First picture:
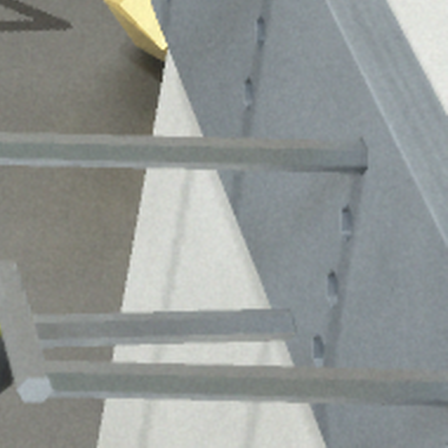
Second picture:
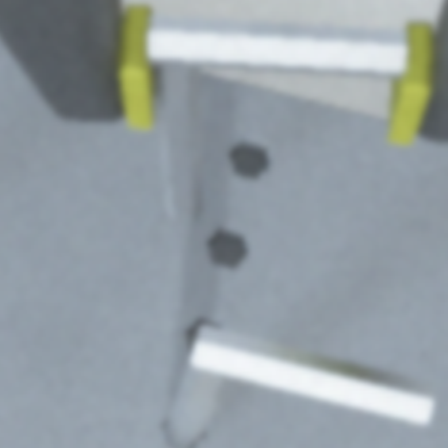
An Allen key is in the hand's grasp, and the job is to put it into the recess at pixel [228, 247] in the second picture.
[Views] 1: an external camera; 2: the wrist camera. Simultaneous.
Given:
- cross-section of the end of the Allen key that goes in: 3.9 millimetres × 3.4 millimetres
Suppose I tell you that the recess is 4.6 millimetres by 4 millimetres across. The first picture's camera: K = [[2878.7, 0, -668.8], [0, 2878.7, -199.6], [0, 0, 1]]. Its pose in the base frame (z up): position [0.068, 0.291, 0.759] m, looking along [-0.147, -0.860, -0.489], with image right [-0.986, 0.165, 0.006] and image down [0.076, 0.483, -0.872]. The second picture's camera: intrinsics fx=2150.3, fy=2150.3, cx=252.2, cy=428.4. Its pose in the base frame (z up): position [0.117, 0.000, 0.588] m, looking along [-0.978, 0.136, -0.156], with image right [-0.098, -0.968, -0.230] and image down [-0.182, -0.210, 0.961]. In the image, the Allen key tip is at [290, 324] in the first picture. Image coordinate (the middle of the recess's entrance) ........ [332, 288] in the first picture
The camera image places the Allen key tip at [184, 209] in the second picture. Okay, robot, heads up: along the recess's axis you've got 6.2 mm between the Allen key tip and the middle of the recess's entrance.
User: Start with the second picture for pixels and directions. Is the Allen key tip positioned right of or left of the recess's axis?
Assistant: Left
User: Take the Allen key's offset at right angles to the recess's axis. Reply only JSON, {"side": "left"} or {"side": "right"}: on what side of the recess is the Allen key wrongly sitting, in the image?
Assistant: {"side": "left"}
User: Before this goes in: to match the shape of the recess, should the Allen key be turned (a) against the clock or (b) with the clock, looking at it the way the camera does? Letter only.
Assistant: b
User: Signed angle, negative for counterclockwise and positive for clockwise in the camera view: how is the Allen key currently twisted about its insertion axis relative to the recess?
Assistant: -10°
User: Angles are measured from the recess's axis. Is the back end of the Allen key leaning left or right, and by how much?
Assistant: Left, 4°
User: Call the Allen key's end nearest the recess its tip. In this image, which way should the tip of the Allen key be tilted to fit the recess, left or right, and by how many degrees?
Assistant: Left, 4 degrees
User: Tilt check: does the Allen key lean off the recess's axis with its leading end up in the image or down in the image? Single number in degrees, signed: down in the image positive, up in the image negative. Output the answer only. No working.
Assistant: 1
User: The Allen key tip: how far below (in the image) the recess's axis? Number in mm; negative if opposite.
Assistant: -2.5
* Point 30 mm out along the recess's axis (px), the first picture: [85, 282]
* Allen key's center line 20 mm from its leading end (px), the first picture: [127, 328]
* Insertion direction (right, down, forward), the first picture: [1.00, 0.02, -0.02]
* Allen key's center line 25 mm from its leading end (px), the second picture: [181, 138]
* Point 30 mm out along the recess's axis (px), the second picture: [255, 175]
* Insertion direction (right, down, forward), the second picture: [-0.09, 0.14, 0.99]
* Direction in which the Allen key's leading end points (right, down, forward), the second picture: [-0.02, 0.16, 0.99]
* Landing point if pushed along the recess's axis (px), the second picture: [181, 223]
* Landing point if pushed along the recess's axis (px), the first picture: [342, 325]
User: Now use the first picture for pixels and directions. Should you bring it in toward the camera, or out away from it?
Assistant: Out away from it
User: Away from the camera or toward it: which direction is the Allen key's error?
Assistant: Toward the camera.
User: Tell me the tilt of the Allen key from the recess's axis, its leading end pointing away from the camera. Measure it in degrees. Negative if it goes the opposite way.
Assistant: 3
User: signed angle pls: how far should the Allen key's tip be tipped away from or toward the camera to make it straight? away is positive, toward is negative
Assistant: -3°
